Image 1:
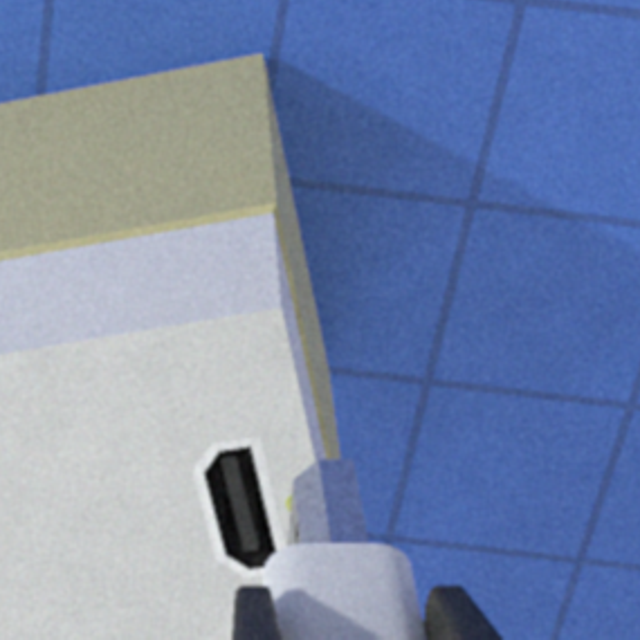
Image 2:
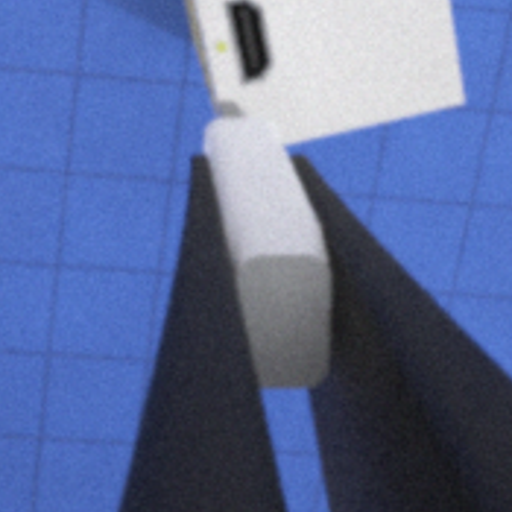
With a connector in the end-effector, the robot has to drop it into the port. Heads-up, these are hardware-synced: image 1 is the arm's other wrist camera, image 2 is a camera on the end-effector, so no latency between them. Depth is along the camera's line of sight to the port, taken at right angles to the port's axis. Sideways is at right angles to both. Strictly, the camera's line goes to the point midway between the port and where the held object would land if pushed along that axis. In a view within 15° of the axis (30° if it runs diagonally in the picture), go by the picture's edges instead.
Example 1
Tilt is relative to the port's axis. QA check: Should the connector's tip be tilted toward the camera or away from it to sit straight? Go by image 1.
The tip should be tilted 5° away from the camera.
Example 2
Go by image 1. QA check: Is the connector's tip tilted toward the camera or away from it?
The tip is tilted 5° toward the camera.
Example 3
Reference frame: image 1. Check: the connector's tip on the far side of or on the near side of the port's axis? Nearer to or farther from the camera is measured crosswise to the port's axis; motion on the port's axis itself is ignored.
Near side
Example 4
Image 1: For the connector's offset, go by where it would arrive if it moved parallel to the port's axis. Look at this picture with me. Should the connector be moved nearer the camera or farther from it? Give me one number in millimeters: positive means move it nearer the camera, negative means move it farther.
-11.0 mm
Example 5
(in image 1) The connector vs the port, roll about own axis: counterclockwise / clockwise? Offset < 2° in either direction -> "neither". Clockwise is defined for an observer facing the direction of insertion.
Clockwise
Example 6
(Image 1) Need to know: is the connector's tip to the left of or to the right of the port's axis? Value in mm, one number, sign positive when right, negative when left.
6.5
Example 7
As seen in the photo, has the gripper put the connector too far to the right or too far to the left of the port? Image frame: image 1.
It has put it too far to the right.
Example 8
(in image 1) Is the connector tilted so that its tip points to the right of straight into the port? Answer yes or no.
no
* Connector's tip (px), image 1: [317, 522]
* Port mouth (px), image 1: [240, 510]
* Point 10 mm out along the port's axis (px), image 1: [242, 591]
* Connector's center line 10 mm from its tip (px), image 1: [332, 627]
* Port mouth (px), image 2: [250, 39]
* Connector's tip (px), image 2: [231, 142]
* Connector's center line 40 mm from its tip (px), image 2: [281, 316]
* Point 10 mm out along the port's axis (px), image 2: [262, 62]
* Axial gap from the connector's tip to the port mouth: 14.1 mm
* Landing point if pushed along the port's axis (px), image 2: [218, 102]
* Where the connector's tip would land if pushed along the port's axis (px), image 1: [305, 410]
